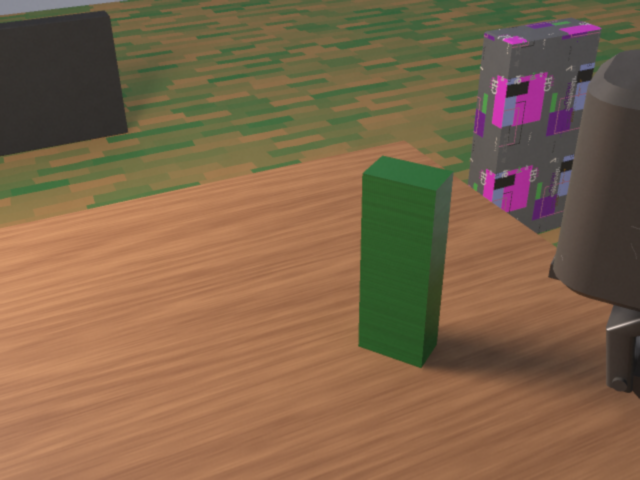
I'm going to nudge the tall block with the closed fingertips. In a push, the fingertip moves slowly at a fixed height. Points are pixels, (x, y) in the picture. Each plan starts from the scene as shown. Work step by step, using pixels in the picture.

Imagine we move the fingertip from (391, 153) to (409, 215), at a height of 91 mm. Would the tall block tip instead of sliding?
Center of mass: (402, 265)
The push is 91 mm up, and the edge of the base is 14 mm past the center of mass.
Tipping takes table friction over about 0.2, and most tables have more.
Answer: Yes

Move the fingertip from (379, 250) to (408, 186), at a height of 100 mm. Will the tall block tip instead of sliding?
Center of mass: (402, 265)
The push is 100 mm up, and the edge of the base is 12 mm past the center of mass.
Tipping takes table friction over about 0.1, and most tables have more.
Answer: Yes
